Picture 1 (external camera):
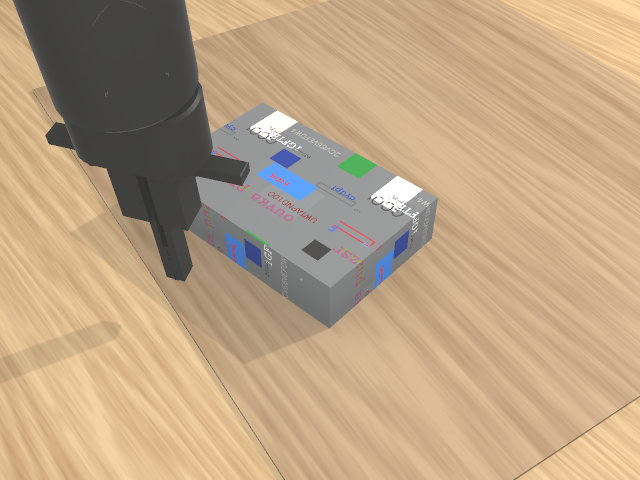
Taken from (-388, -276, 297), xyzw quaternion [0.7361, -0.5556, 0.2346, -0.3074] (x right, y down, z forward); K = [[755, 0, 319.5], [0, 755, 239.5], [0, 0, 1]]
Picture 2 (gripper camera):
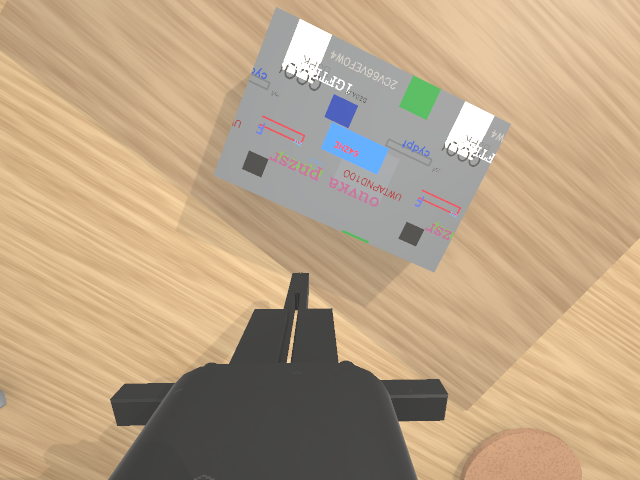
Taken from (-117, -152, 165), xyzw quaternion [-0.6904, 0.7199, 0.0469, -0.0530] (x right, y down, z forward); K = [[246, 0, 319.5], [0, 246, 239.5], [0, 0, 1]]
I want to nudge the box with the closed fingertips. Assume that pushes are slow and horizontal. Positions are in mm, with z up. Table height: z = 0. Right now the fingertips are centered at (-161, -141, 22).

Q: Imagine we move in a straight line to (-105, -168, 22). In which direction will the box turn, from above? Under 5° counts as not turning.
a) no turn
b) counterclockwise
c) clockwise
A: a
